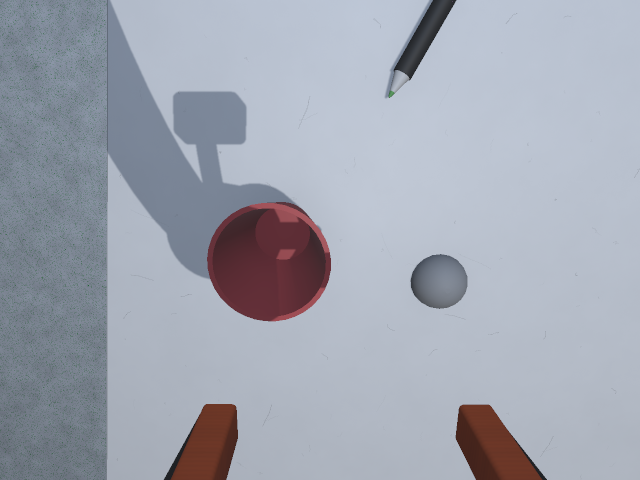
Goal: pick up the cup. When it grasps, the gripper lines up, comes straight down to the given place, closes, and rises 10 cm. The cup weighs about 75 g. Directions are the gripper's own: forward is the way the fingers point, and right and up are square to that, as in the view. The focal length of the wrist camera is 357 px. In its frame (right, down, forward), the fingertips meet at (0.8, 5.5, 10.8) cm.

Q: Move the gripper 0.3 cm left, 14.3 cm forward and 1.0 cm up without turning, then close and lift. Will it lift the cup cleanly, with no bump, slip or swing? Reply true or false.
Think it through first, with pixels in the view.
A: Open fingertips: (276, 257) and (373, 258)
Their height above the table: 9.2 cm
Way in: clear.
The fingers overlap it by 0.8 cm from their tips.
Width at the pads: 0.5 cm
Once gripped, the pads press on it about 5° from head-on.
Weight: about 75 g
Center of mass: (277, 245), 3.9 cm horizontally from the middle of where it's gripped
The pads can hold that.
Answer: true

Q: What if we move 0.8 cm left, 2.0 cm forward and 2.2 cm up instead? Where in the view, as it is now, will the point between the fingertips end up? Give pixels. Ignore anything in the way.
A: (321, 323)

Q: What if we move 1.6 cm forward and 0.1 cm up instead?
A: (343, 386)

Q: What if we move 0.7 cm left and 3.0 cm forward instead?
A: (323, 364)

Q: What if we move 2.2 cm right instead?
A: (420, 421)

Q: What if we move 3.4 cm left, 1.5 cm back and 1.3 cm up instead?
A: (220, 420)

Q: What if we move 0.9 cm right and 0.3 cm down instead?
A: (377, 431)

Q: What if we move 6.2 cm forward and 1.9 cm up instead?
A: (337, 287)
